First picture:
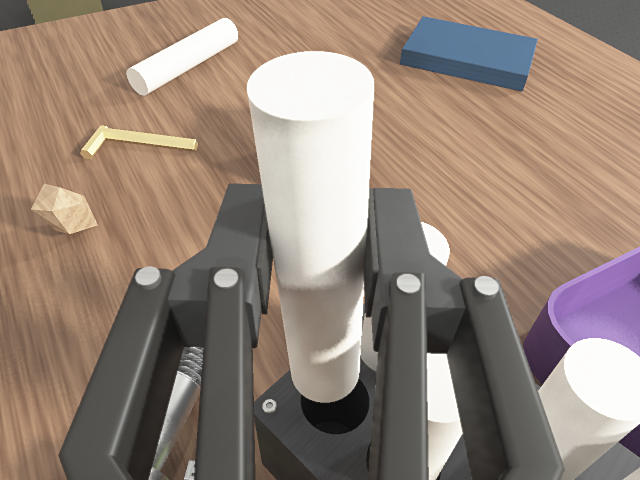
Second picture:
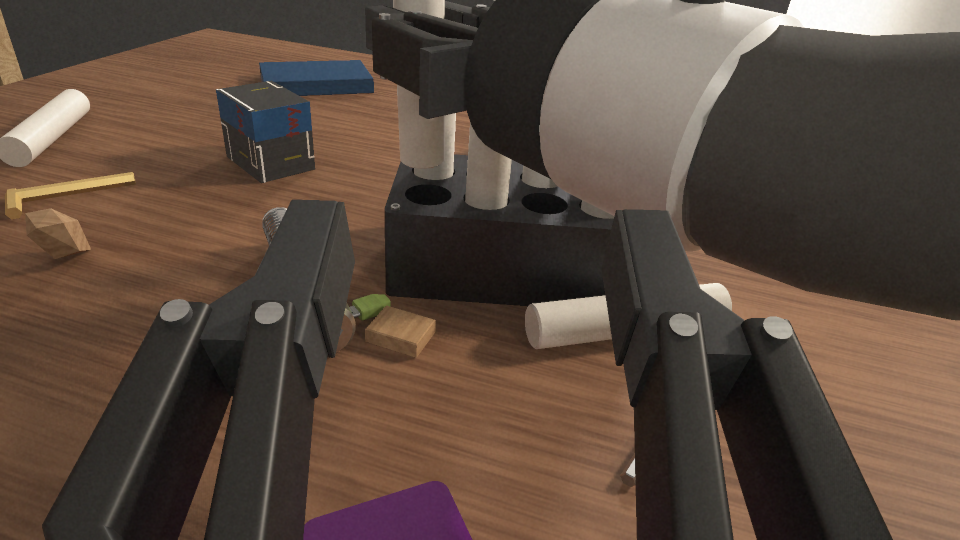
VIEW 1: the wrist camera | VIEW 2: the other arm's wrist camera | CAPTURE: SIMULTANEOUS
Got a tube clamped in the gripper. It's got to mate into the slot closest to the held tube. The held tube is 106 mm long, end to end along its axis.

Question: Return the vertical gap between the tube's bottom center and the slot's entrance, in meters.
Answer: 0.020 m
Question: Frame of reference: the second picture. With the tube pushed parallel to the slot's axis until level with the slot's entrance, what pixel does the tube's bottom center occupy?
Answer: (421, 196)
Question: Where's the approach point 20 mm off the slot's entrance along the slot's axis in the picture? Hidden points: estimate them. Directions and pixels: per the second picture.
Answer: (429, 159)
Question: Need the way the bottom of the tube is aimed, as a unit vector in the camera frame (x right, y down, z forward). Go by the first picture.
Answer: [0.03, 0.67, 0.74]
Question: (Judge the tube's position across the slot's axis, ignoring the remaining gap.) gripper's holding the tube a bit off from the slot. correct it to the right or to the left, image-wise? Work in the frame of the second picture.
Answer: to the right
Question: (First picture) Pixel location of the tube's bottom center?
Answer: (325, 371)
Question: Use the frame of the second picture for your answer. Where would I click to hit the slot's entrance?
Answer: (428, 194)
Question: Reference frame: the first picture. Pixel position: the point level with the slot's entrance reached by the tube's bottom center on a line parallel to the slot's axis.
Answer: (323, 399)
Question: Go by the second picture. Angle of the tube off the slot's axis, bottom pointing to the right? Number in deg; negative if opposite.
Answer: 2
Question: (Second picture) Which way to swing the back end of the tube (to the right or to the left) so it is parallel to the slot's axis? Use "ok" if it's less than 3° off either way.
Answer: ok
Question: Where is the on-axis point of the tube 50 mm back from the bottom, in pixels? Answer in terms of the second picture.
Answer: (420, 60)
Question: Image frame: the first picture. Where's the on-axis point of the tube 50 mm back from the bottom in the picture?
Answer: (320, 278)
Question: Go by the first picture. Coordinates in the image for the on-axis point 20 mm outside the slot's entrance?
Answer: (337, 373)
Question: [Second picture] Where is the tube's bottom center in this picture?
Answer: (422, 160)
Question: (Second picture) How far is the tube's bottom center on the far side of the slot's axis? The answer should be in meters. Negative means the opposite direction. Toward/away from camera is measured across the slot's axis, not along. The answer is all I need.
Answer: -0.002
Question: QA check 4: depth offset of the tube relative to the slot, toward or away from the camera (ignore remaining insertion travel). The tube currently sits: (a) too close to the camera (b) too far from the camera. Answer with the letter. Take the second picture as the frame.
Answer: a
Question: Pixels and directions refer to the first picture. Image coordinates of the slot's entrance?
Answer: (335, 400)
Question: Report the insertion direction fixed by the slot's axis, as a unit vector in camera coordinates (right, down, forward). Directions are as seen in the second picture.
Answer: [-0.07, 0.84, 0.54]
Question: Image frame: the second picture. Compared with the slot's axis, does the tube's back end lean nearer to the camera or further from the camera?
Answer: nearer
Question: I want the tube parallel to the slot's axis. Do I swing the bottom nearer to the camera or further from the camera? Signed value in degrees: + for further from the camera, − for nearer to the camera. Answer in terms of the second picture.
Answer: -2
